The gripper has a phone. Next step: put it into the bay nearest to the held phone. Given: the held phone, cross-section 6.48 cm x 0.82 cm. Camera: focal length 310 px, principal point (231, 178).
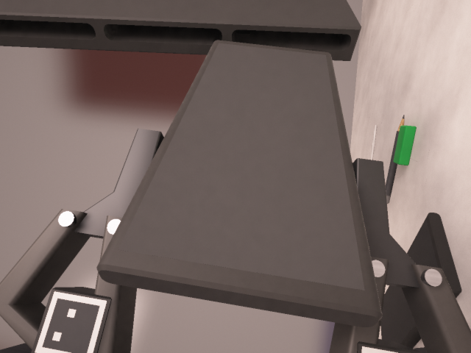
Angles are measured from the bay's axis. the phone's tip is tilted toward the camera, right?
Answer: no
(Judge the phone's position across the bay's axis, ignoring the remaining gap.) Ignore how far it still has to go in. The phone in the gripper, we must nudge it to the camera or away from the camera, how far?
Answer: To the camera, 1.2 mm.
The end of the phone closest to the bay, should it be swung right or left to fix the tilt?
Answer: It should be swung left.
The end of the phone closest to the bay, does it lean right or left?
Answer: It leans right.
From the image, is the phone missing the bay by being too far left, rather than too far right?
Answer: Yes
